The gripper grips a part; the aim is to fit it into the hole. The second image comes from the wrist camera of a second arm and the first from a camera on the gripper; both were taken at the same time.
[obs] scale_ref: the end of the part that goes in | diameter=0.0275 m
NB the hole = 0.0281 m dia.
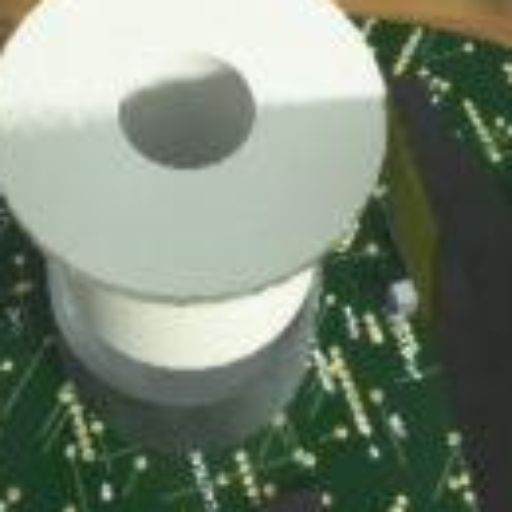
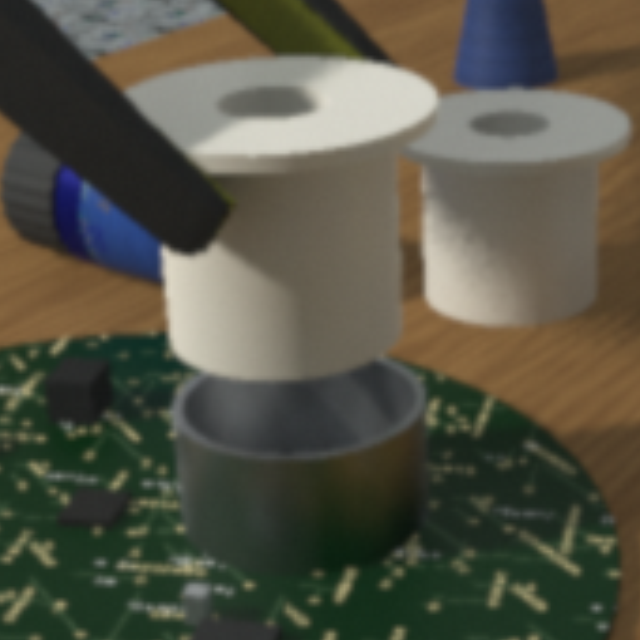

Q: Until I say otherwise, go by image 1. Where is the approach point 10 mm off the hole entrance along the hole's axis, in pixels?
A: x=185, y=231

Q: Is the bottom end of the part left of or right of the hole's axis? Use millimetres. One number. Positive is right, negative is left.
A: 0

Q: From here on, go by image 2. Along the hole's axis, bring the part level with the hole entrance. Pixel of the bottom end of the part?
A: x=291, y=398

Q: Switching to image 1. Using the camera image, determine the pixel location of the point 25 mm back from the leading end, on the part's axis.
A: x=186, y=125

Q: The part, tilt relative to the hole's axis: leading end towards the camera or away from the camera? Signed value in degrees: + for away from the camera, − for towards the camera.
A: 0

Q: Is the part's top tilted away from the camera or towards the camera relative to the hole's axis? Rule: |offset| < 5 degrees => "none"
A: none

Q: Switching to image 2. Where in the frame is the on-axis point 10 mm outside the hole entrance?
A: x=294, y=324

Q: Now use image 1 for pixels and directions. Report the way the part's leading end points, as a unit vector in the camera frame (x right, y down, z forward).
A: [0.00, 0.62, 0.78]

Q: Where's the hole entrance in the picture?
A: x=185, y=271

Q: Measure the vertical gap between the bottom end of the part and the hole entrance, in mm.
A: 9 mm

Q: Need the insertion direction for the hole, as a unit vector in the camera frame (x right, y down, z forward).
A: [0.00, 0.62, 0.79]

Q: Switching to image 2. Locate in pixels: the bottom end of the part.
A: x=287, y=330

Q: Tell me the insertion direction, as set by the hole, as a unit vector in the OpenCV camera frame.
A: [0.03, 0.91, 0.41]

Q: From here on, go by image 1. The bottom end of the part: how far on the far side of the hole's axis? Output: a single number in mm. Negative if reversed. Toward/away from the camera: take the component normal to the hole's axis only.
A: -1

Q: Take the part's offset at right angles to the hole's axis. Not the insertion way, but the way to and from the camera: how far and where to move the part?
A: 1 mm farther from the camera

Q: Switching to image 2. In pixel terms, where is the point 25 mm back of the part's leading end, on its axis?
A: x=274, y=128

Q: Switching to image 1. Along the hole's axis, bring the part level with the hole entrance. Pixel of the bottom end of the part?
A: x=186, y=280

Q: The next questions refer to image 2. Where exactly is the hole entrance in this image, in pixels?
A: x=299, y=399

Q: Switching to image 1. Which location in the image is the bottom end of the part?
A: x=186, y=244

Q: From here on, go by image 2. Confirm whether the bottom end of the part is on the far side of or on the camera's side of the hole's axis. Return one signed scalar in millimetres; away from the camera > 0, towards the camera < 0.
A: 0
